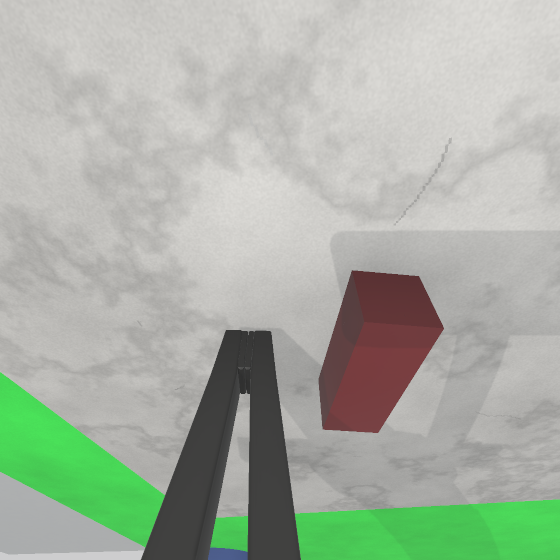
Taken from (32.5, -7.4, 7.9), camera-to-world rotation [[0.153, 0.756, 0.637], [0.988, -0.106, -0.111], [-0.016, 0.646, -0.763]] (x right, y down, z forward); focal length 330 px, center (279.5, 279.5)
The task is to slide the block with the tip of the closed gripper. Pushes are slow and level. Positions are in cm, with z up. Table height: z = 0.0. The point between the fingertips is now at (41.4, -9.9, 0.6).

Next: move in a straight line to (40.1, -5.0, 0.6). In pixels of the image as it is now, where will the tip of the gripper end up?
(396, 304)

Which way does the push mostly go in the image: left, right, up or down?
right

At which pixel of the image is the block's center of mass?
(366, 359)

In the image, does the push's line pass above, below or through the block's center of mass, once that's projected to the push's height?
Above it

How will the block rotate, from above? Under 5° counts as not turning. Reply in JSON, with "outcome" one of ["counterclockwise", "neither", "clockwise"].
{"outcome": "clockwise"}

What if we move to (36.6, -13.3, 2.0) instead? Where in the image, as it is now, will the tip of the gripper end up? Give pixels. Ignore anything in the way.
(61, 275)

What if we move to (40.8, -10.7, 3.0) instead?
(209, 400)

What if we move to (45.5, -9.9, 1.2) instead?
(269, 417)

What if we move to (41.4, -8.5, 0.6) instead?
(290, 340)

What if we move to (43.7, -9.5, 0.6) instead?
(273, 381)
